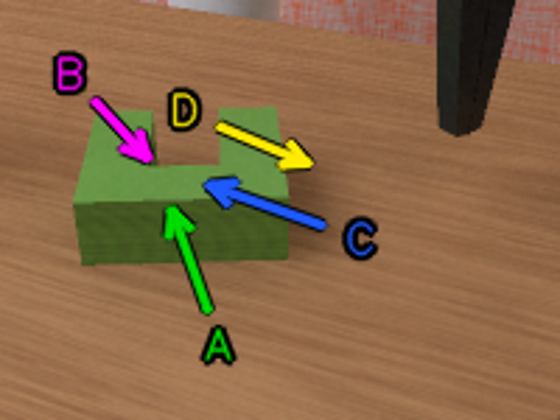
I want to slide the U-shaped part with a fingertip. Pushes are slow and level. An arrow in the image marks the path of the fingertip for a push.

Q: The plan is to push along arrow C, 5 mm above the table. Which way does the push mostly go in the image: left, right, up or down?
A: left

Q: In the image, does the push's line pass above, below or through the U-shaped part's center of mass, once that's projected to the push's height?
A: Above it

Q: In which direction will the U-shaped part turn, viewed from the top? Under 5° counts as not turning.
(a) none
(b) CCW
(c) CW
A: b
